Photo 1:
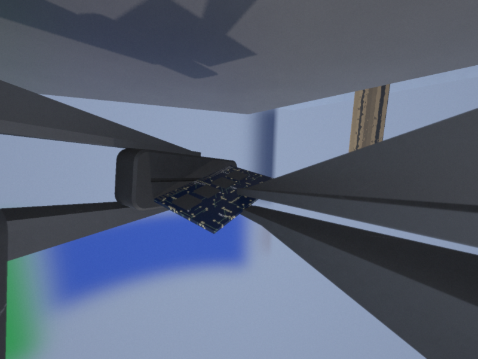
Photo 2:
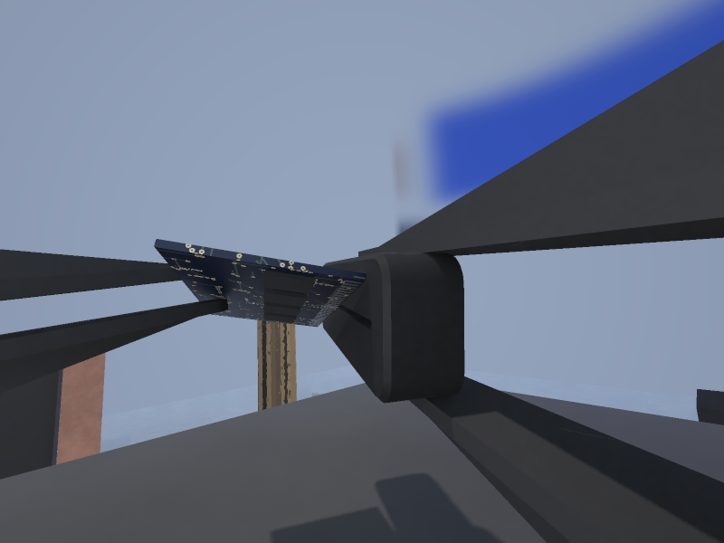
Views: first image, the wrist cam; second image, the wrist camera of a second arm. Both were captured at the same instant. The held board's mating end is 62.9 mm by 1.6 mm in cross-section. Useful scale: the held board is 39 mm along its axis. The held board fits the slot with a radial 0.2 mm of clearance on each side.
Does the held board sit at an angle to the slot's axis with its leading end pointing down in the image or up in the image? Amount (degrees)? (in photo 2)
down, 10 degrees

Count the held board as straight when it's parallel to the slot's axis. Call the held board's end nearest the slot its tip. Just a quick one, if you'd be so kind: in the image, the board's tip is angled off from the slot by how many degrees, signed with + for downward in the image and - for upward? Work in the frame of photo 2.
+10°

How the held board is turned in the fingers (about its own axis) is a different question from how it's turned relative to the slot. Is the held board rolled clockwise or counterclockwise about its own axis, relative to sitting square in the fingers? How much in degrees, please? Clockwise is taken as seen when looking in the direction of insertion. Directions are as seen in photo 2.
counterclockwise, 19 degrees

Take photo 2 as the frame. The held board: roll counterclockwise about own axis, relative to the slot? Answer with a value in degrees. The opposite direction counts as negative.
19

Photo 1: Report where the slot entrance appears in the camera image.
[196, 179]

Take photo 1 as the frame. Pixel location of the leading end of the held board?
[199, 179]

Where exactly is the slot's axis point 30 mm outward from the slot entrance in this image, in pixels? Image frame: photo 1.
[237, 185]

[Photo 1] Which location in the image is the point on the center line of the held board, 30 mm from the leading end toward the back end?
[239, 195]

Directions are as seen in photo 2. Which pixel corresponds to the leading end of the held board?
[334, 308]

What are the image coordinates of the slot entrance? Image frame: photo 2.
[341, 308]

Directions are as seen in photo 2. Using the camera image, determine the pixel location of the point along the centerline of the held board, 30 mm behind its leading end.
[229, 294]

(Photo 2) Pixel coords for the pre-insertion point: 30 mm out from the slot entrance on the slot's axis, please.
[235, 312]

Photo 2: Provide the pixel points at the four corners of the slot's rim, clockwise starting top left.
[326, 296], [370, 320], [370, 329], [326, 301]

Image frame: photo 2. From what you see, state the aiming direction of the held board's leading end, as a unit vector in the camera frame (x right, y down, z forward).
[0.95, 0.16, 0.25]

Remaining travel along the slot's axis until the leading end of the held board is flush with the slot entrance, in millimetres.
2.1 mm

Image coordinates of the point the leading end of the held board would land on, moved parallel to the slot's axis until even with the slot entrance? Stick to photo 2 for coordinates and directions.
[341, 308]

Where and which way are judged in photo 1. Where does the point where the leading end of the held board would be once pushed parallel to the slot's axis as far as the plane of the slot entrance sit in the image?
[196, 179]
